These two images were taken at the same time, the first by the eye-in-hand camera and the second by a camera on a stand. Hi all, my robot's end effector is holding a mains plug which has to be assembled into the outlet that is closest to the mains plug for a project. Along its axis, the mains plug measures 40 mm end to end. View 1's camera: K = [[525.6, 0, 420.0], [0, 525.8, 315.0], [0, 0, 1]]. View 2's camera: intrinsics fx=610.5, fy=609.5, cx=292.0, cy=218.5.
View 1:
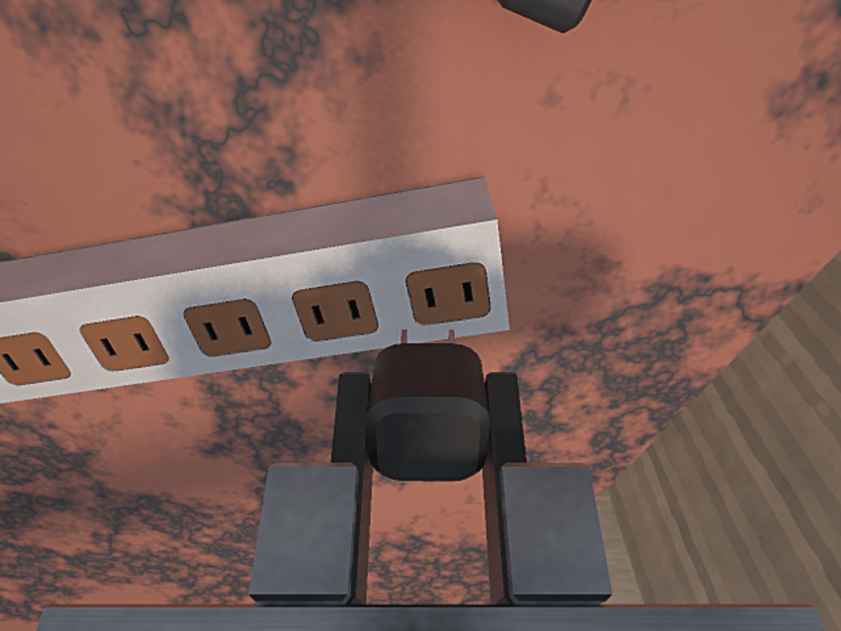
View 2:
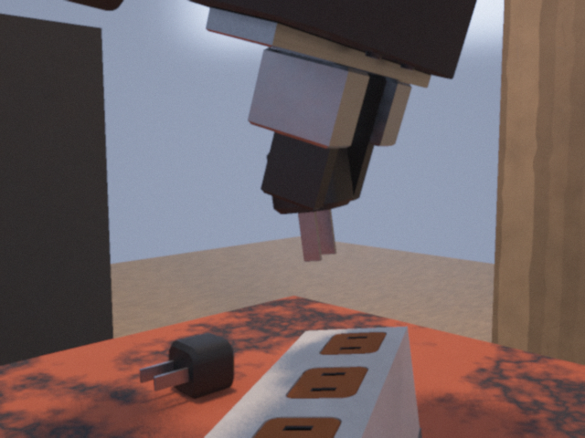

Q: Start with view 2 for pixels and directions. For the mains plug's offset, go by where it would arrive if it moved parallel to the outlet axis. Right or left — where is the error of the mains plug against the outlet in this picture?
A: Left
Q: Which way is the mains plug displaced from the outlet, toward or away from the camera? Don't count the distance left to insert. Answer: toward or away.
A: toward
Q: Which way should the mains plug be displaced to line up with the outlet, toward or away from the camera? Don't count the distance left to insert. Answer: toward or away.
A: away
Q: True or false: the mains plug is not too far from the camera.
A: True
